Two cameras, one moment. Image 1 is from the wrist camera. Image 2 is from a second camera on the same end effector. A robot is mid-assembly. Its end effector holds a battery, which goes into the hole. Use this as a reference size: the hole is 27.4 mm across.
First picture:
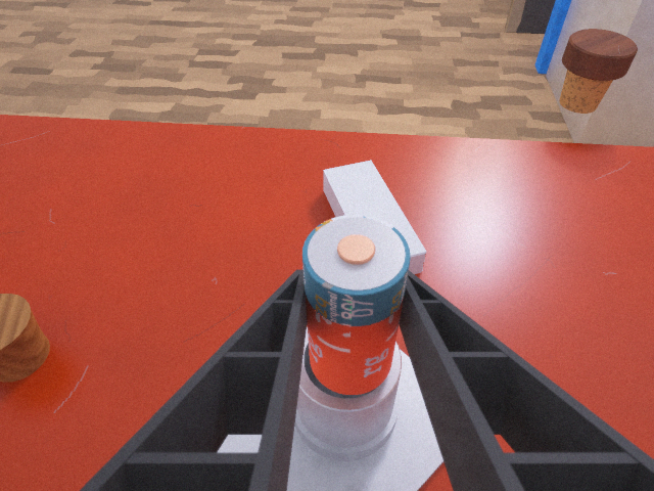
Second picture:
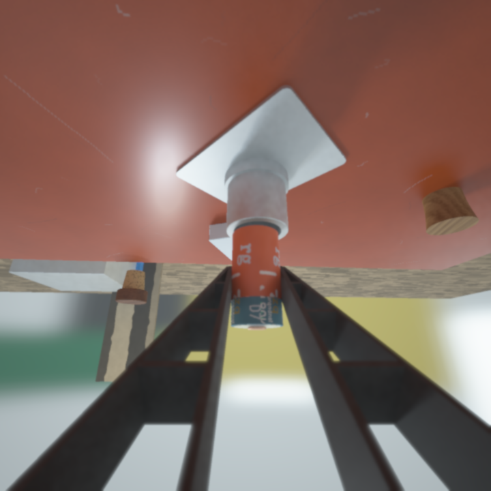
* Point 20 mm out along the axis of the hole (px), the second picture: [258, 265]
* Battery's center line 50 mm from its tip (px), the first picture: [356, 251]
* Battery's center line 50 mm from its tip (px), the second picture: [256, 326]
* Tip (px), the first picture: [350, 356]
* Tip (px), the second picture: [255, 235]
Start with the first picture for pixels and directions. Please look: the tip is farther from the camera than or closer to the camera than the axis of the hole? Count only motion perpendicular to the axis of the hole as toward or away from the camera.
Closer
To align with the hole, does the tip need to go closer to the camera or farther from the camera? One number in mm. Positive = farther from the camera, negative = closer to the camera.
+0.7
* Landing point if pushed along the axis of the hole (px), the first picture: [350, 359]
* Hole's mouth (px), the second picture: [257, 232]
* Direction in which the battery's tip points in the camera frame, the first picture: [0.00, 0.68, 0.73]
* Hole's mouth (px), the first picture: [346, 357]
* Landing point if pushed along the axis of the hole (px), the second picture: [255, 231]
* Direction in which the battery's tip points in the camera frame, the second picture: [0.00, -0.94, 0.35]
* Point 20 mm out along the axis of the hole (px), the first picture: [348, 322]
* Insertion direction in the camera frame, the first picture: [0.00, 0.68, 0.73]
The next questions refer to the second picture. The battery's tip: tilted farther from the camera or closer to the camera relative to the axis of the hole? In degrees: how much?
0°
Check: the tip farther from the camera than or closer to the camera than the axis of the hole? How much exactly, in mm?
Closer, 0.8 mm
